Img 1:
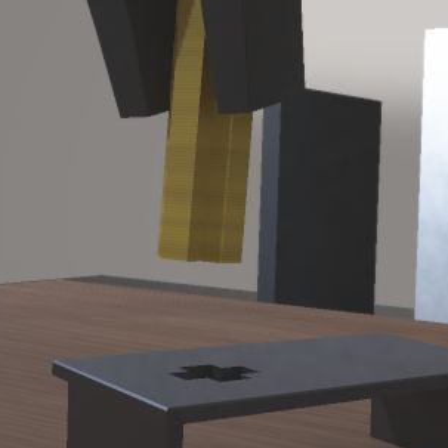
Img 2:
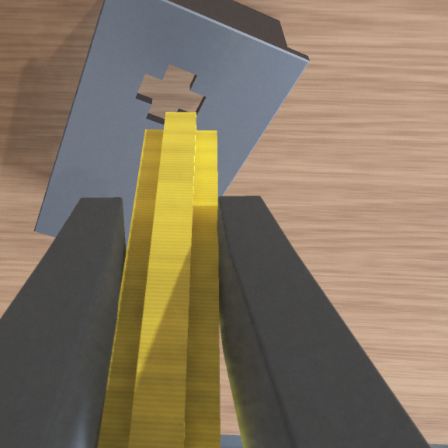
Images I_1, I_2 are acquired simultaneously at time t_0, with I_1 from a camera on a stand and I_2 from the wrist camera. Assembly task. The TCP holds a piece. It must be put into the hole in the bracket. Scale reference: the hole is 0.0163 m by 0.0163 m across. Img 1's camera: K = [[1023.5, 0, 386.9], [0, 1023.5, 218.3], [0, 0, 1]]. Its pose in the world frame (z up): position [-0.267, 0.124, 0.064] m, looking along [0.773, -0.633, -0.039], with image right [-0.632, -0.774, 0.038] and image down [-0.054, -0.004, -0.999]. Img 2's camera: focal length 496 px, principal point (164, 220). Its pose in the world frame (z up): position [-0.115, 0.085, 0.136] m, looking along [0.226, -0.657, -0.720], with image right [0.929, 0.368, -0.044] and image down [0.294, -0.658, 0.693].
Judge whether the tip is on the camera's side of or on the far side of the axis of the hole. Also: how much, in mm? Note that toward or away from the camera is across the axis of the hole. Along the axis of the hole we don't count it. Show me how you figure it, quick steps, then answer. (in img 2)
Img 2: tip at (181, 141), hole at (170, 97)
Img 1: tip at (199, 259), hole at (214, 372)
Let g be the gap along the axis, d the offset away from img 2's camera, and s the offset to the right in img 2
s ≈ 3.0 mm
In img 2 it looks 9.1 mm out along the axis: 0.5 g + 0.87 d - 0.02 s = 9.1
In img 1 it looks 21.5 mm out along the axis: 0.98 g + 0.15 d + 0.12 s = 21.5
Solving: g = 21.9 mm, d = -2.0 mm
=> Camera's side, 2.0 mm
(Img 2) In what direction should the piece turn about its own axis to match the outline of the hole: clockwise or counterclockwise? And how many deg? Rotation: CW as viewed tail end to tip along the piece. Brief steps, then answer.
Across its tip, its midline runs from (146, 141) to (216, 142)
Matched to the hole, that would run from (148, 130) to (212, 153)
So it's rolled about 23° counterclockwise
=> Clockwise, 23°
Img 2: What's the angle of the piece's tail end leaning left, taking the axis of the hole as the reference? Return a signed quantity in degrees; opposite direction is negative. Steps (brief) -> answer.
Tip at (181, 141)
50 mm back along its center line: (166, 350)
If it were straight, that would be at (174, 342)
The difference has a component of 6.9 px left
At about 6.84 px/mm, that's 6.9 / 6.84 = 1.0 mm
Its tail end leans asin(1.0 / 50) = 1° that way, so its tip points right
=> 1
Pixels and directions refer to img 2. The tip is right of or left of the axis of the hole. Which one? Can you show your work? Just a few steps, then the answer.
Tip at (181, 141), hole at (170, 97)
Gap along the axis ≈ 21.8 mm
Pushed straight in, it lands at (182, 91)
Its miss has a component of 11.9 px right
Scale that way ≈ 4.0 px/mm
Offset = 11.9 / 4.0 = 3.0 mm
=> Right
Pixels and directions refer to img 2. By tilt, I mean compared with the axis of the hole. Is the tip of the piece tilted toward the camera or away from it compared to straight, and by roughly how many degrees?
Toward the camera, 3°
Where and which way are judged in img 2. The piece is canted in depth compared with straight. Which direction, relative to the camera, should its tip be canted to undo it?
Away from the camera
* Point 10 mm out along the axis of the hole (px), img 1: (216, 321)
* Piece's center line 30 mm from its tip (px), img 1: (211, 103)
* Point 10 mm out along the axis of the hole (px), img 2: (169, 119)
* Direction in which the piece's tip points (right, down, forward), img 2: [0.07, -0.73, 0.68]
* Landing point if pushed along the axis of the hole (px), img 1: (195, 372)
